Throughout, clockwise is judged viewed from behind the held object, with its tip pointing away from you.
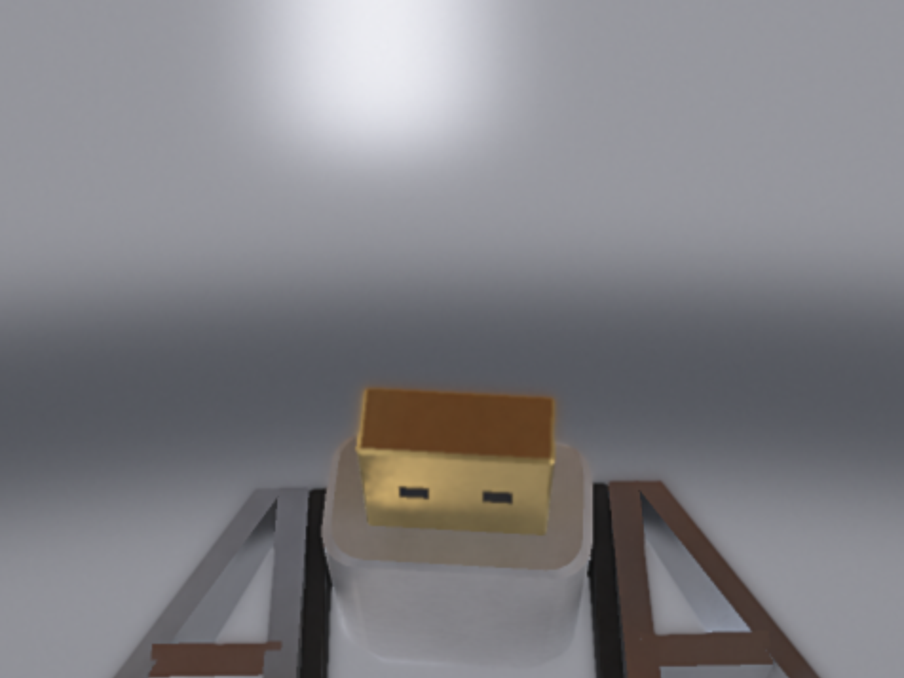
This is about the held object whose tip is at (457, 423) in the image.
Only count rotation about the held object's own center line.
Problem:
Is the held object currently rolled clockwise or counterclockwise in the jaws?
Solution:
Counterclockwise
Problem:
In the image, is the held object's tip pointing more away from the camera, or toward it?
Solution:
Toward
